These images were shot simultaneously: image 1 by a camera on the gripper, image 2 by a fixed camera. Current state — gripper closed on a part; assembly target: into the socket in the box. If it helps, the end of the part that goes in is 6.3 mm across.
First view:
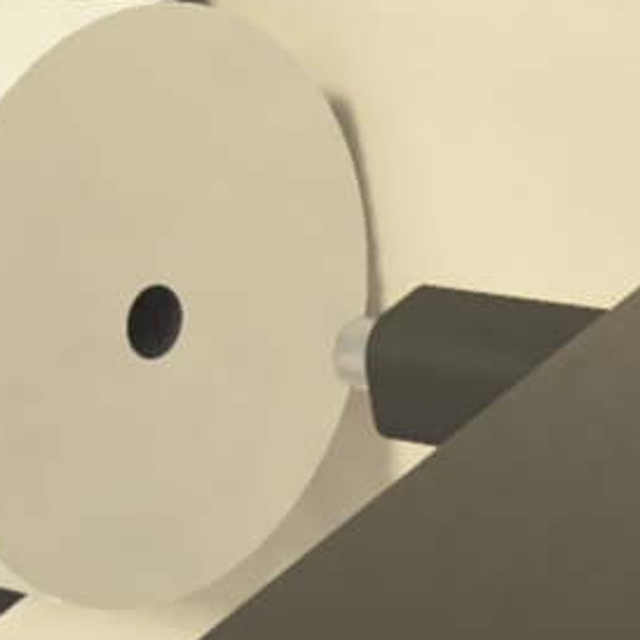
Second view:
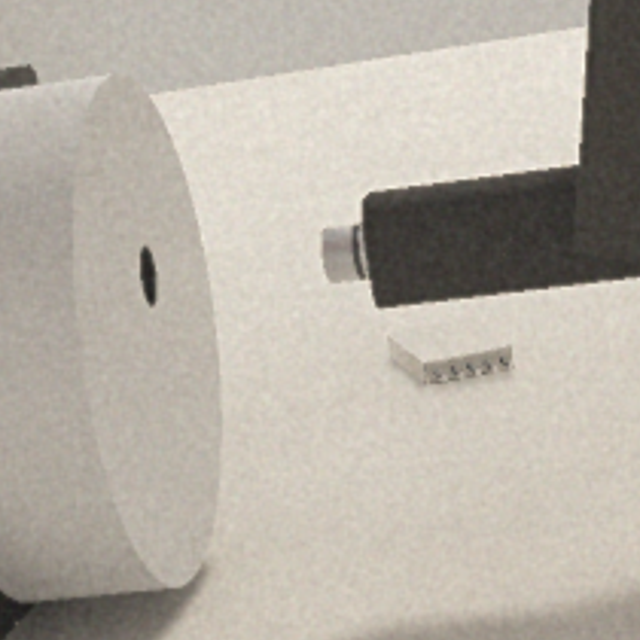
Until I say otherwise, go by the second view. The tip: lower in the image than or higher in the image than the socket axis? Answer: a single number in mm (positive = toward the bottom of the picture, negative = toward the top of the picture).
0
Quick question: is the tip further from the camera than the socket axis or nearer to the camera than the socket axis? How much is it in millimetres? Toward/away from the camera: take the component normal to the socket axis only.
0 mm
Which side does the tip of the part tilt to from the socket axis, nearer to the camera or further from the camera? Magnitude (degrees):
0.0°
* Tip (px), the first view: [353, 351]
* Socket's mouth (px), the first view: [155, 322]
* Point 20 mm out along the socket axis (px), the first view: [345, 351]
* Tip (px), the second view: [327, 256]
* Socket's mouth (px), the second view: [148, 276]
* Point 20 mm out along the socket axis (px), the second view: [321, 254]
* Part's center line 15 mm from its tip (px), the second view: [460, 239]
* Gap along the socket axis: 21 mm
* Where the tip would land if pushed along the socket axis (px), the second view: [149, 278]
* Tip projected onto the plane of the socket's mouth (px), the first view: [157, 320]
